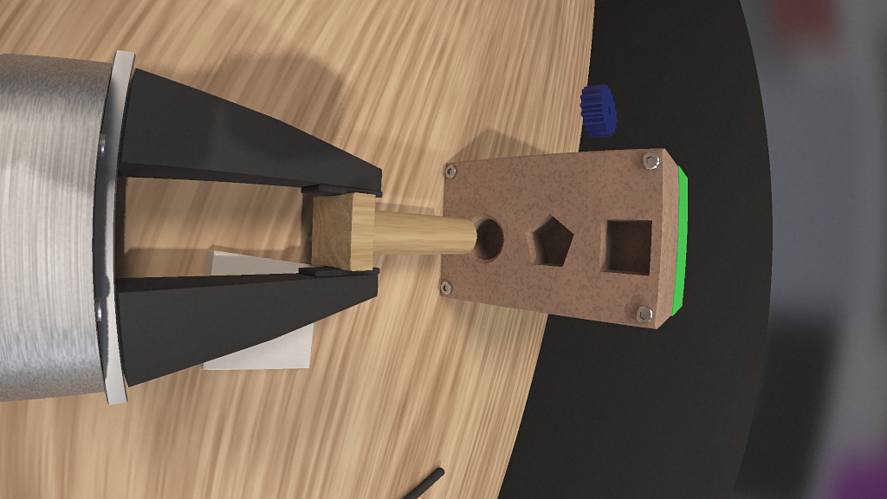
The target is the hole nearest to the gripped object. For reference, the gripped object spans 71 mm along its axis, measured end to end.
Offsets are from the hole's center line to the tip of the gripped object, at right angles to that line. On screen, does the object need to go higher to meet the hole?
No

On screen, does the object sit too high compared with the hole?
Yes
